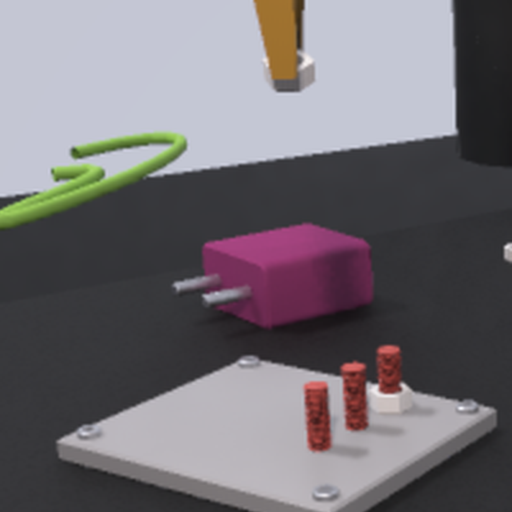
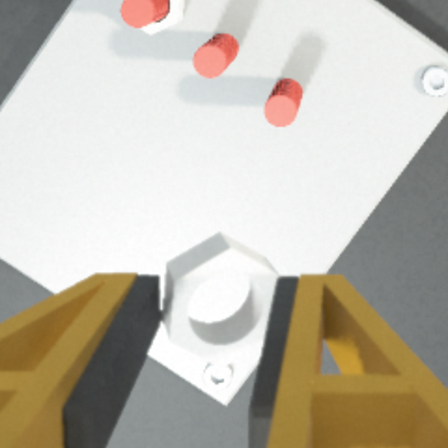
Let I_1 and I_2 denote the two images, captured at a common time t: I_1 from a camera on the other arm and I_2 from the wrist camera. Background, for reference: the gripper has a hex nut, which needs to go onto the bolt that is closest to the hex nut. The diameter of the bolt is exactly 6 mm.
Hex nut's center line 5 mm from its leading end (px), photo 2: [226, 308]

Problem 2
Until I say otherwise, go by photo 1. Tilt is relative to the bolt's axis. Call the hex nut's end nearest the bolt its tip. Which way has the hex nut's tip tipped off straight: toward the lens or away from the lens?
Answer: Away from the lens, by 21°.

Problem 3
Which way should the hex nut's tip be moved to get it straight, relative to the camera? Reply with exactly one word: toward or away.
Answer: toward
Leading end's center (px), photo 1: [290, 81]
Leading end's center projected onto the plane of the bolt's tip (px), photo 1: [311, 385]

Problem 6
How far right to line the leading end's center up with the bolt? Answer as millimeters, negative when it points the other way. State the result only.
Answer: +1.1

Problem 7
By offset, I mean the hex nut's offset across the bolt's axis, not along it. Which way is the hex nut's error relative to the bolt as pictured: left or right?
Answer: Left
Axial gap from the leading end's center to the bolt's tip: 71.1 mm
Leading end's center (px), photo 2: [214, 286]
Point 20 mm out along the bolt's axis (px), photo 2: [268, 140]
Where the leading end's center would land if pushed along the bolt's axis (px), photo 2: [280, 117]
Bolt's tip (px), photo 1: [315, 384]
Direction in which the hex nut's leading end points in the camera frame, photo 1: [-0.04, 0.74, 0.67]
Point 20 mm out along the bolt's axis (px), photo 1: [310, 304]
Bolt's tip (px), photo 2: [280, 111]
